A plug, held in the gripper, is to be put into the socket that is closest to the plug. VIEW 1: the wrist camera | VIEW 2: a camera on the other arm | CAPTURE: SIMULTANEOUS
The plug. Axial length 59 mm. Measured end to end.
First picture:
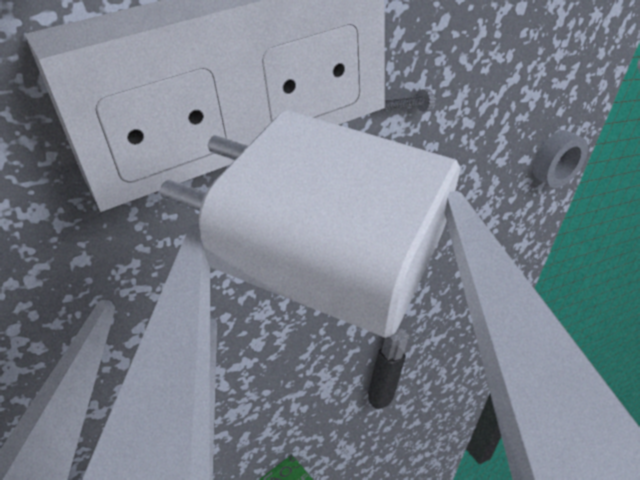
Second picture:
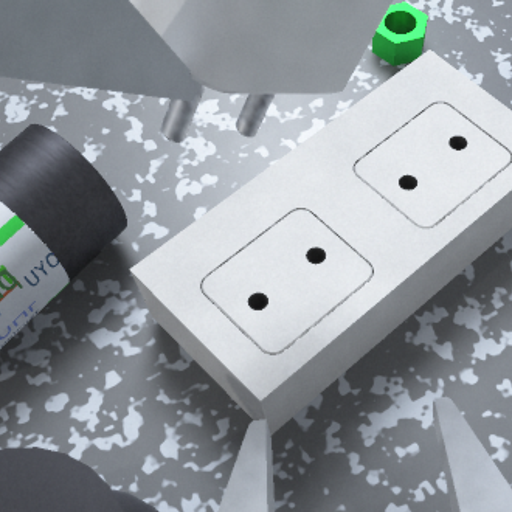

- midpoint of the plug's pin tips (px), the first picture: (189, 164)
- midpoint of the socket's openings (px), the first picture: (166, 126)
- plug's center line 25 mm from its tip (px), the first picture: (283, 197)
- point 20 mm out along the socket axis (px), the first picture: (190, 155)
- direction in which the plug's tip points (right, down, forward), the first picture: [-0.90, -0.33, 0.28]
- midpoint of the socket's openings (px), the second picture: (287, 278)
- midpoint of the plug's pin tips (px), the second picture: (210, 133)
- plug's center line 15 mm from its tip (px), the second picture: (242, 58)
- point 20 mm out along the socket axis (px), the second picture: (281, 224)
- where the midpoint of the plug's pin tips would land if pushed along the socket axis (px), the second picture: (240, 266)
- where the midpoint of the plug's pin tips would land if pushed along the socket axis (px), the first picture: (137, 100)
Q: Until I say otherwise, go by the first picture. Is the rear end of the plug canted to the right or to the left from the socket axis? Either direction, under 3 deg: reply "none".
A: right
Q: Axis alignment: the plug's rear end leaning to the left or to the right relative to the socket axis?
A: right
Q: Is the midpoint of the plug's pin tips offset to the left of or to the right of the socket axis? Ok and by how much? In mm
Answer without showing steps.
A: 6.9 mm left
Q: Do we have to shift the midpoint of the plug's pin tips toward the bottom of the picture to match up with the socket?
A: yes
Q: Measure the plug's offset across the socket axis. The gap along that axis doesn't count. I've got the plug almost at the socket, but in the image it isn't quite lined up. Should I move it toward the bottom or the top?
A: bottom
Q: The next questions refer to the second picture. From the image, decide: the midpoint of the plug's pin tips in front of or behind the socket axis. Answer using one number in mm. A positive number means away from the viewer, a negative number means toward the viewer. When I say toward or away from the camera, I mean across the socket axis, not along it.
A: 5.5
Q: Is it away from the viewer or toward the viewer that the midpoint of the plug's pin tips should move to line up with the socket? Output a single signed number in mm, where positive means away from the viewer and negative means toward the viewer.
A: -5.5
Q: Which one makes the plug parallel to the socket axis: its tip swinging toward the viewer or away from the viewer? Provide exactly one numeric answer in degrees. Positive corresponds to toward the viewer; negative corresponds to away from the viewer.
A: -13
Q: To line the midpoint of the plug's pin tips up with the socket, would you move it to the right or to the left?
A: right
